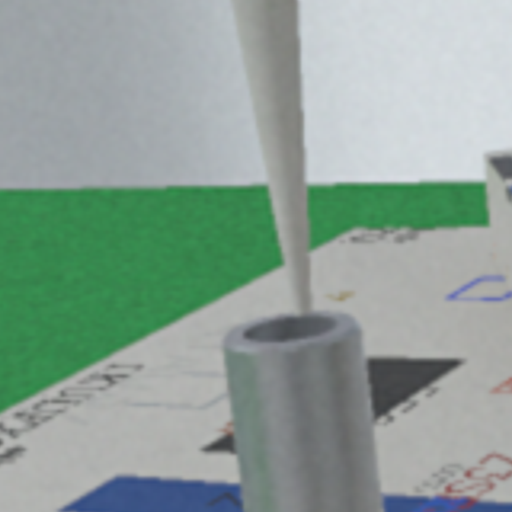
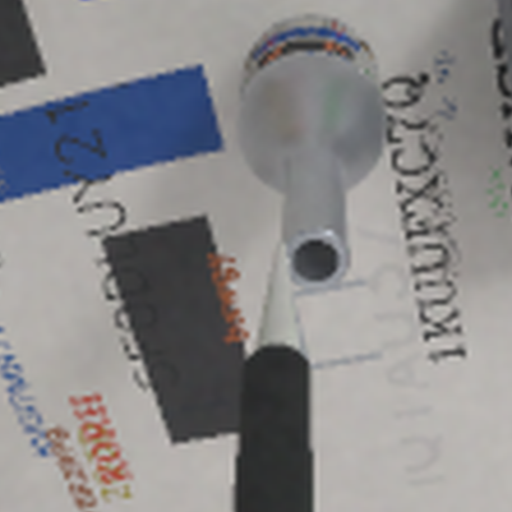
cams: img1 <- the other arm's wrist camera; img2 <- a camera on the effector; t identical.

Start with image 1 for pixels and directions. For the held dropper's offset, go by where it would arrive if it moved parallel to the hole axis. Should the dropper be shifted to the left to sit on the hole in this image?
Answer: Yes

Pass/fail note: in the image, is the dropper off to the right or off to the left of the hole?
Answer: Off to the right

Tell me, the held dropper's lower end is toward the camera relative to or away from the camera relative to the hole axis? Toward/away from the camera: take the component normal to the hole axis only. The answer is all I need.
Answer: toward
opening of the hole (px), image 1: (290, 328)
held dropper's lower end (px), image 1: (303, 312)
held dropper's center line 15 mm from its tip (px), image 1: (280, 129)
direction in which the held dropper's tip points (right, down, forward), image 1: [0.15, 0.95, 0.27]
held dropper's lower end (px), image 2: (280, 245)
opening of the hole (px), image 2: (315, 260)
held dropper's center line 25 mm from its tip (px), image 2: (278, 322)
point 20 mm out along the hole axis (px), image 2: (317, 320)
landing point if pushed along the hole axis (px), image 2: (281, 237)
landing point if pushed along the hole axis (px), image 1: (307, 349)
